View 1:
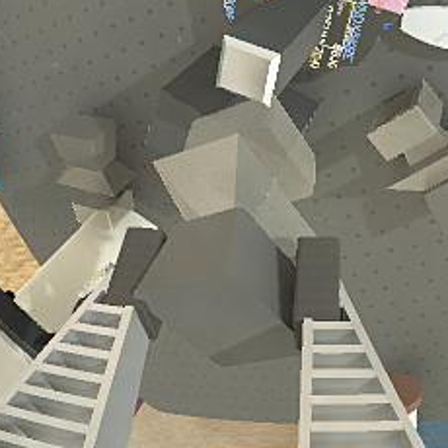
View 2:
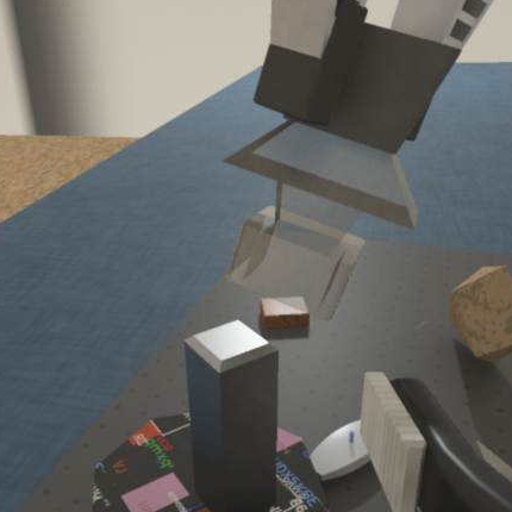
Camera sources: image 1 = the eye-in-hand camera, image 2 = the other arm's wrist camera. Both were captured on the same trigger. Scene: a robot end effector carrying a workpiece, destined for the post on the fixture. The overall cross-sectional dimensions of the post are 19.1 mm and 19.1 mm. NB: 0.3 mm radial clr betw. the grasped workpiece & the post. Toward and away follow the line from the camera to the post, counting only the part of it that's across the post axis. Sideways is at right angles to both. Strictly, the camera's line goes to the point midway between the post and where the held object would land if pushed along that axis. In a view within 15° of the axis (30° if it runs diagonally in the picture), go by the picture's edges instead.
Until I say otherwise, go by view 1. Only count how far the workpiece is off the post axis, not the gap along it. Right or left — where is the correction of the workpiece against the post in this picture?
Left
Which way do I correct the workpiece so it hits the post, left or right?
left
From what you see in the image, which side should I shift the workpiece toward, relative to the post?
The left
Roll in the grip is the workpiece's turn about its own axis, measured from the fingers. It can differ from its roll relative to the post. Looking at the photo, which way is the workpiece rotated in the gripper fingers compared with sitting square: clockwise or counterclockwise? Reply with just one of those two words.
counterclockwise
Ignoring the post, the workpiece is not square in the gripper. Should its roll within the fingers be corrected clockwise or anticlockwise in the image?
Clockwise
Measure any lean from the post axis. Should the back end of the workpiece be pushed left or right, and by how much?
Left, 18°
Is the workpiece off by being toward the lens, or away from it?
Away from the lens, 4.1 mm.
